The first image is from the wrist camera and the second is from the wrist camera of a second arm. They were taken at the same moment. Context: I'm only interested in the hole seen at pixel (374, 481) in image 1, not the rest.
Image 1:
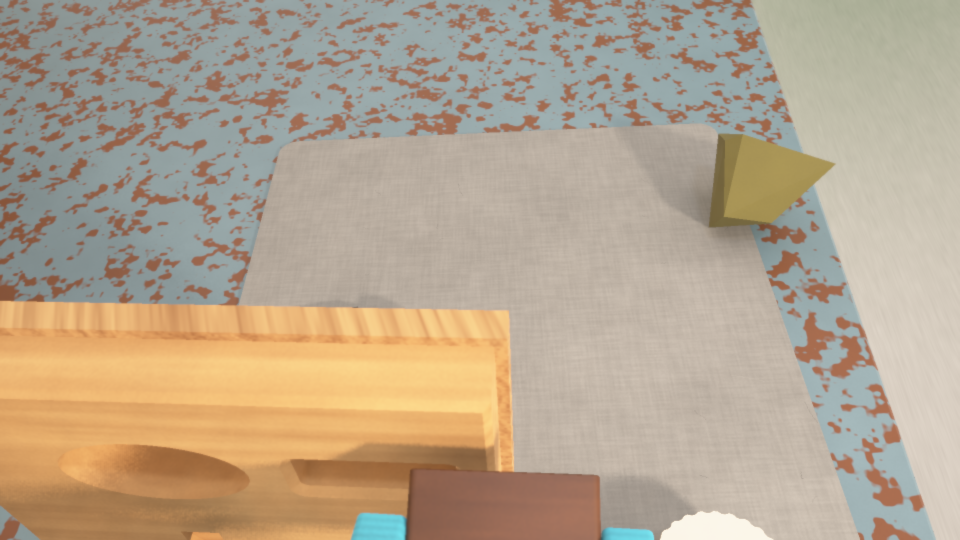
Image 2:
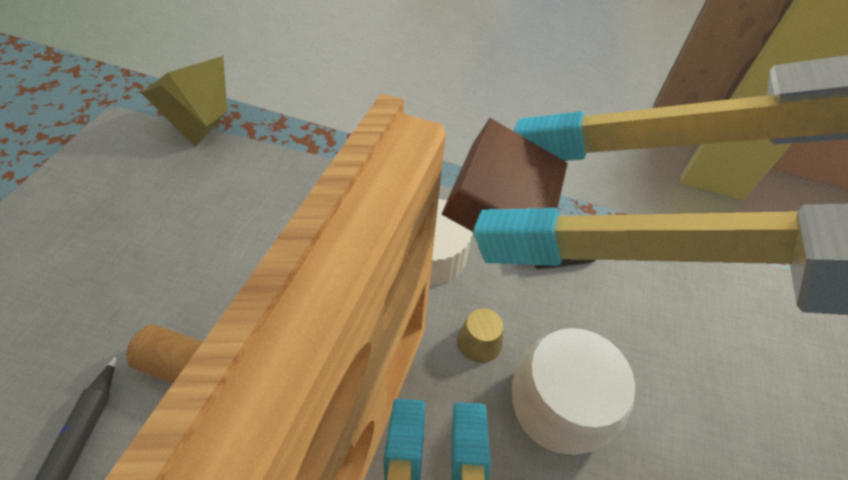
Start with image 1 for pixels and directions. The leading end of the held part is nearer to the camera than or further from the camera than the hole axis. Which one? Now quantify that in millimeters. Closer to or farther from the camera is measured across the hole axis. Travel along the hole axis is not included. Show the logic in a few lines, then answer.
Image 1: leading end at [504, 476], hole at [374, 481]
Image 2: leading end at [466, 164], hole at [410, 263]
Let g be the gap along the axis, d the offset away from image 1's camera, and s the offset to the right in image 1
s ≈ 27.6 mm
In image 1 it looks -4.5 mm out along the axis: 0.9 g + 0.43 d - 0.04 s = -4.5
In image 2 it looks -35.0 mm across the axis (down is positive): 0.66 d - 0.75 s = -35.0
Solving: g = 6.6 mm, d = -21.7 mm
Final answer: nearer, 21.7 mm
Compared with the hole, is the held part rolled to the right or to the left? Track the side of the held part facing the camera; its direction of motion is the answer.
right
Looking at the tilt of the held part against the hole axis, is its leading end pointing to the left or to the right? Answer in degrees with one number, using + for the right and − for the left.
-3
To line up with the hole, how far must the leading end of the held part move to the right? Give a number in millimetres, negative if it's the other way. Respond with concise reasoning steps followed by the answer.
Leading end at [504, 476], hole at [374, 481]
Gap along the axis ≈ 6.5 mm
Pushed straight in, it lands at [505, 447]
Its miss has a component of 126.7 px to the right
Scale that way ≈ 4.59 px/mm
Offset = 126.7 / 4.59 = 27.6 mm
Final answer: -27.6
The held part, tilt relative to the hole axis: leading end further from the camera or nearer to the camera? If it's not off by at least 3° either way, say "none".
nearer
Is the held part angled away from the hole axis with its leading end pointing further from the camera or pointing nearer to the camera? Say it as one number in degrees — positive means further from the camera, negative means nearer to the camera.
-19
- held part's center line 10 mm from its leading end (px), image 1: [502, 528]
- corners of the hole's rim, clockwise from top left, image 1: [285, 462], [454, 468], [459, 498], [300, 492]
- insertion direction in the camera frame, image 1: [0.06, -0.74, 0.67]
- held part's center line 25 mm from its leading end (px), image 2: [534, 202]
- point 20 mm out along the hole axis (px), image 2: [472, 283]
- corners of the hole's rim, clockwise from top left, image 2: [432, 204], [429, 233], [386, 326], [385, 300]
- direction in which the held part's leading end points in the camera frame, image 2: [-0.87, -0.48, -0.09]
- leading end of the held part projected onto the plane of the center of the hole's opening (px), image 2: [446, 158]
